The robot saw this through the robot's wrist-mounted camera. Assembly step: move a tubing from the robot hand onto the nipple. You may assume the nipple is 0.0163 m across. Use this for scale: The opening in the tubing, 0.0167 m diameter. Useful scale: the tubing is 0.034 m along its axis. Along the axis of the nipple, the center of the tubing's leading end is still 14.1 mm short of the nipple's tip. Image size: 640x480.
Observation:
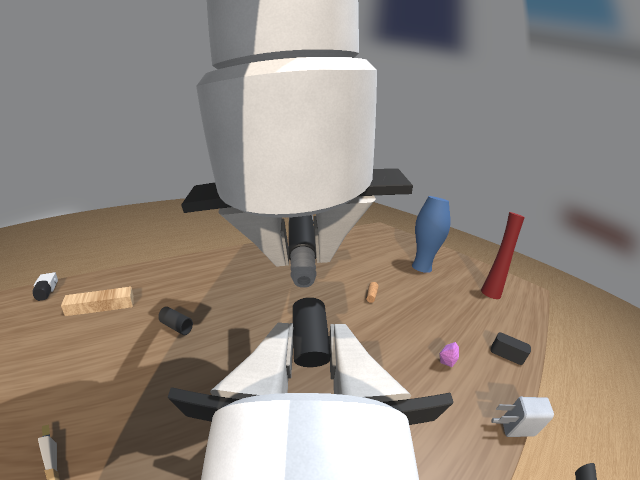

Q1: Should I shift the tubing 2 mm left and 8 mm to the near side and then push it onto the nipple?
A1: Yes. It's already straight, so go ahead.
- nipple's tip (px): (303, 280)
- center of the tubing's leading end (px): (308, 307)
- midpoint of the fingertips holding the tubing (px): (311, 331)
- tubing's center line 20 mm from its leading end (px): (310, 336)
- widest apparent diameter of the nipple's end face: 21 px
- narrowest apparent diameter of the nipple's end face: 14 px
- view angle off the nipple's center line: 48°
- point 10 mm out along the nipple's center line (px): (304, 293)
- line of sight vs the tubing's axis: 53°
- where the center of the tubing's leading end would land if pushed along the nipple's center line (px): (307, 289)
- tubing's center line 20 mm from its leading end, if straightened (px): (310, 336)
